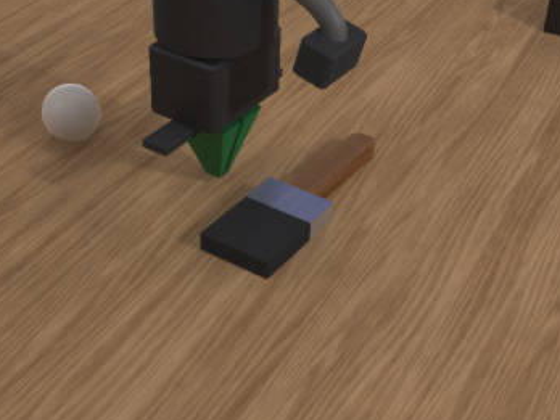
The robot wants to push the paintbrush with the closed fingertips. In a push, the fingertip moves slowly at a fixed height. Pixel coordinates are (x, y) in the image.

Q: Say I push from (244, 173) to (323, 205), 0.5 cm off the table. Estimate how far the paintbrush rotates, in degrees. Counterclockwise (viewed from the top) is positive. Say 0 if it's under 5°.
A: -26
